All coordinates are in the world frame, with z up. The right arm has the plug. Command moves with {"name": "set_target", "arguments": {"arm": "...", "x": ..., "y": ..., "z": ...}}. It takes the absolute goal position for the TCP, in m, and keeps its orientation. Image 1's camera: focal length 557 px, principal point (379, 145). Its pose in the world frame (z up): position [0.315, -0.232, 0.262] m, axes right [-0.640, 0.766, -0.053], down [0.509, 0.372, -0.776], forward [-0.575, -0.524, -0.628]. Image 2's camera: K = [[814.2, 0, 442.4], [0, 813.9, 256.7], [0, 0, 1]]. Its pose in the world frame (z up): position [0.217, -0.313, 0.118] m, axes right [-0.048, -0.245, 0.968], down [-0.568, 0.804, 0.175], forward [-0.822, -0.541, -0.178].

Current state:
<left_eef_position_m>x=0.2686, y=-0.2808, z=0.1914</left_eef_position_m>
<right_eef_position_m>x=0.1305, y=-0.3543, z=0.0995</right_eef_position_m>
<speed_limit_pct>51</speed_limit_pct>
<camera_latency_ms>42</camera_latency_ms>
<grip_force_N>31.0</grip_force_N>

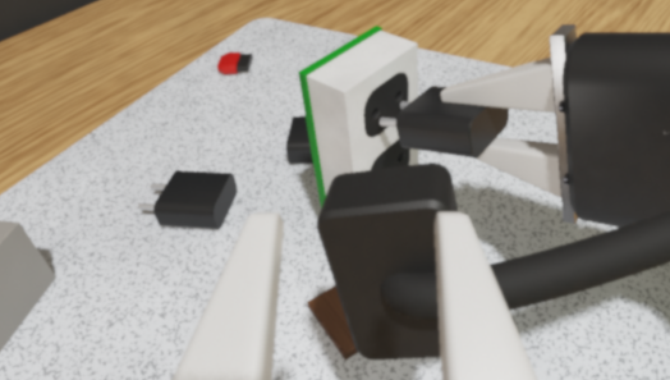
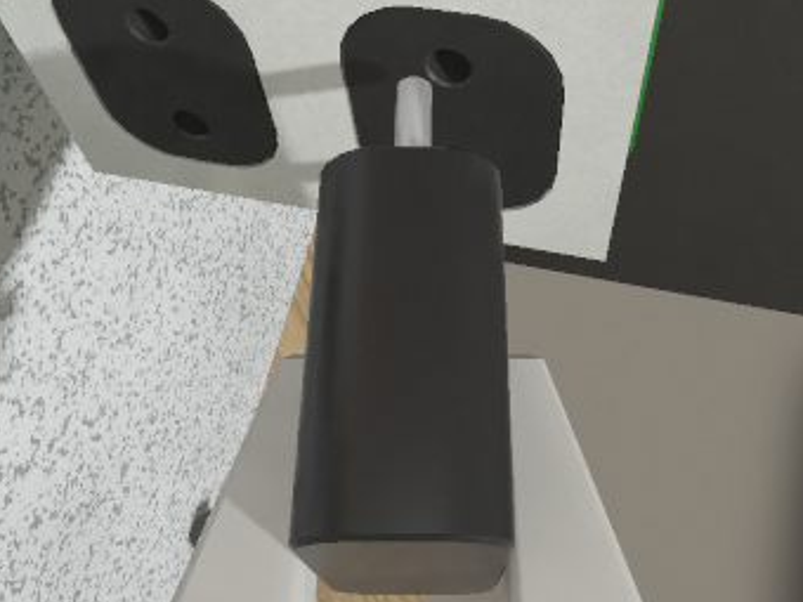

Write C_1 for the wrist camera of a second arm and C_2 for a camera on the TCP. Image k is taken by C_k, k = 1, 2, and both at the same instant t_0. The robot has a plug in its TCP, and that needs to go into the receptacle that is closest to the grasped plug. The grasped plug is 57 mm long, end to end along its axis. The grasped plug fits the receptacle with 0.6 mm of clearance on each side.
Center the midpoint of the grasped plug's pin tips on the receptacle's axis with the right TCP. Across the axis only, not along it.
{"name": "set_target", "arguments": {"arm": "right", "x": 0.1308, "y": -0.3543, "z": 0.1039}}
